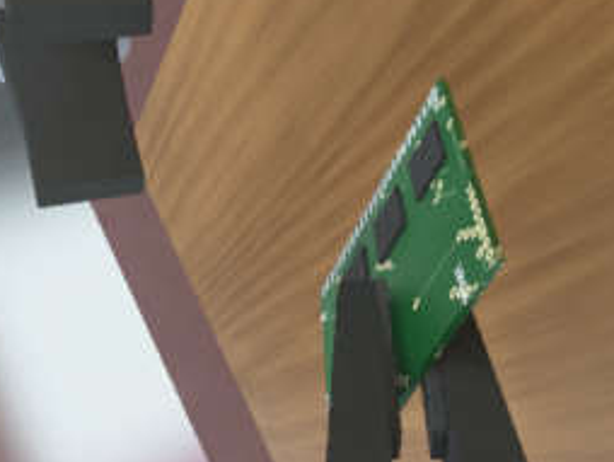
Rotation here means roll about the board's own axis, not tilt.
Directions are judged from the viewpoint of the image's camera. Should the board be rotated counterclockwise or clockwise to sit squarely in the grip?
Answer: Counterclockwise
